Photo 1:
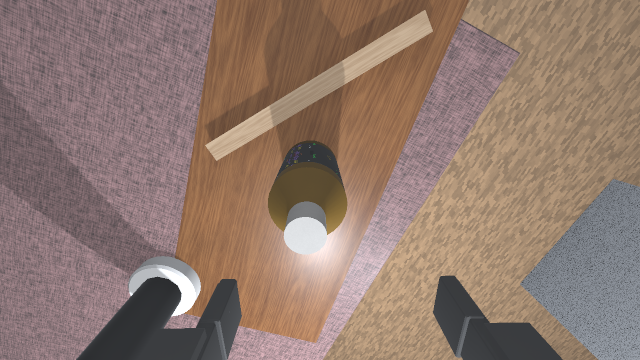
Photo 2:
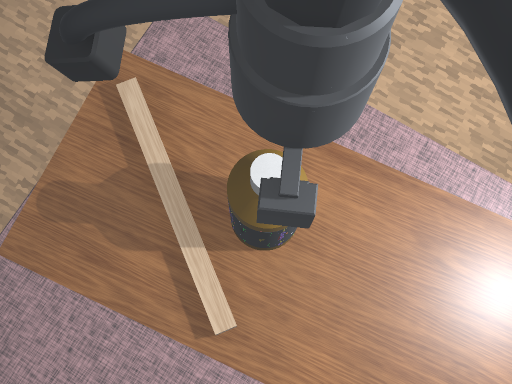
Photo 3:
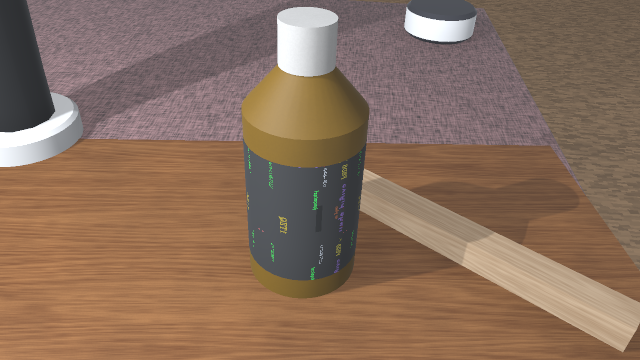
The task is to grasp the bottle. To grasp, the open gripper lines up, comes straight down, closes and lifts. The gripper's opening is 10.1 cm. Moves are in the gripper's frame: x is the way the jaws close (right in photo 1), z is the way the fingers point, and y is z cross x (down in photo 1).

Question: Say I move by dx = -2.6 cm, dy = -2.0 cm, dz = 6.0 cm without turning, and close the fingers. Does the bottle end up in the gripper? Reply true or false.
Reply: true
